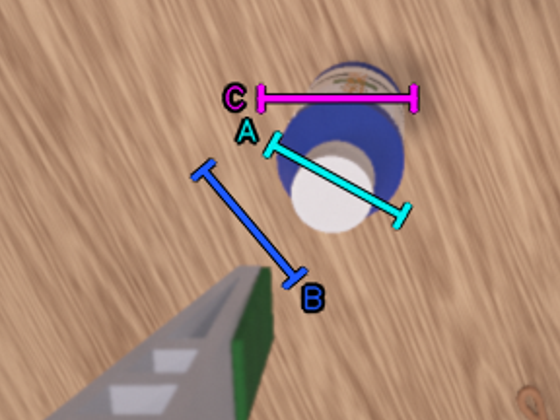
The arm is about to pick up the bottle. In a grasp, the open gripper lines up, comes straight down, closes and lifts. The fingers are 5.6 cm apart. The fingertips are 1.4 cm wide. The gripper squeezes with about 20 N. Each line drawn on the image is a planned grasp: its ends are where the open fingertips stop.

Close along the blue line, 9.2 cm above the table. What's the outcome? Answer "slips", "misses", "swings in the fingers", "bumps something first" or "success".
misses
